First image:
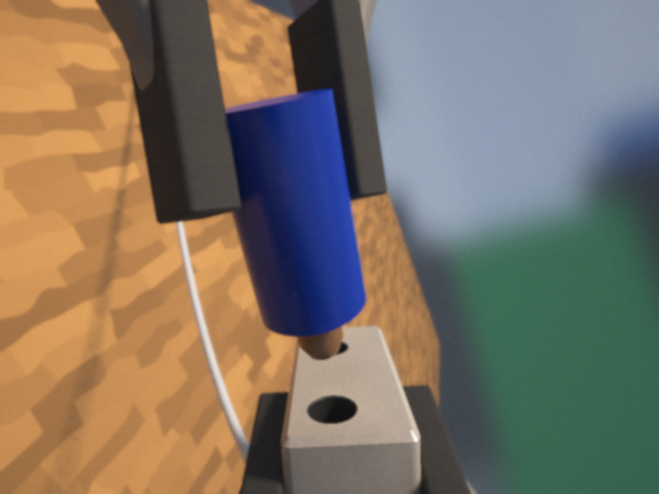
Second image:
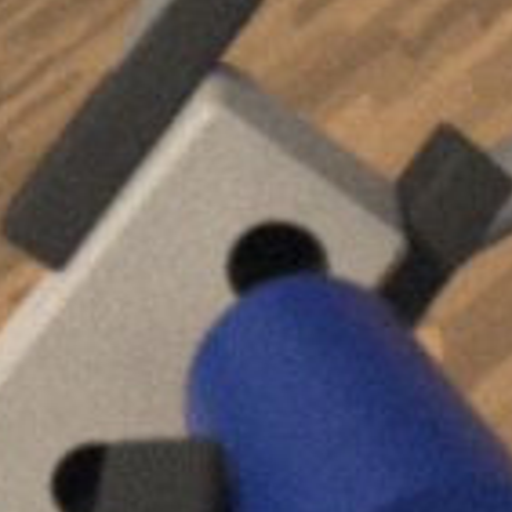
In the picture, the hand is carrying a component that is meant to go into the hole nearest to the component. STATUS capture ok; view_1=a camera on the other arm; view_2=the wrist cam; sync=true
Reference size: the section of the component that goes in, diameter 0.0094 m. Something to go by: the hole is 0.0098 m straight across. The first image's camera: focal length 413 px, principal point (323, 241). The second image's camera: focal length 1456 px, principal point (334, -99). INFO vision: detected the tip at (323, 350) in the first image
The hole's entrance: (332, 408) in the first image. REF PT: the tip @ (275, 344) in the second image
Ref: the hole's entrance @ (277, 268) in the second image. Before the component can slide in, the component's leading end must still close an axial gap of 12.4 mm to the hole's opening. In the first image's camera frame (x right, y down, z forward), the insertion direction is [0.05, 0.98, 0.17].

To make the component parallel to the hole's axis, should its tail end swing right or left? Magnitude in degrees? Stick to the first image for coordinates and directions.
8° right
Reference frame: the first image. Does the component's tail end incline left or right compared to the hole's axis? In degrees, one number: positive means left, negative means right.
8
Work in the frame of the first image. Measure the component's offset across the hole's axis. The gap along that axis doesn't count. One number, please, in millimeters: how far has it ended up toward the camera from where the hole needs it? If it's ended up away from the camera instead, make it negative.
-1 mm
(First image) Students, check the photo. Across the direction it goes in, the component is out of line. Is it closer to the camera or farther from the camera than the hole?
Farther
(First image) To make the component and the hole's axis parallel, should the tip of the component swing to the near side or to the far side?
near side
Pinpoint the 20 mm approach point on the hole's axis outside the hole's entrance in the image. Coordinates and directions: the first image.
(327, 316)
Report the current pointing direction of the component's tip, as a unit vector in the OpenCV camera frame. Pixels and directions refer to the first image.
[0.18, 0.91, 0.38]
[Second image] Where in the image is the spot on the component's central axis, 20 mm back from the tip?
(329, 437)
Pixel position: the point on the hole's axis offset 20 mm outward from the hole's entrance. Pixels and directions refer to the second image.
(272, 366)
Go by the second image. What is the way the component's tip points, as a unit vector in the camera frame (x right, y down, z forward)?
[-0.25, -0.08, 0.96]
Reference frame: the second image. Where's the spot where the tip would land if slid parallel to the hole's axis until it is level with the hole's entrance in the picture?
(278, 285)
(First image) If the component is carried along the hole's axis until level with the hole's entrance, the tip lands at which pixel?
(326, 405)
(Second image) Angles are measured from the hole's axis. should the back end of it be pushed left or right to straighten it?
left
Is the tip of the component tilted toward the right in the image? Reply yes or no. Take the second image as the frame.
no
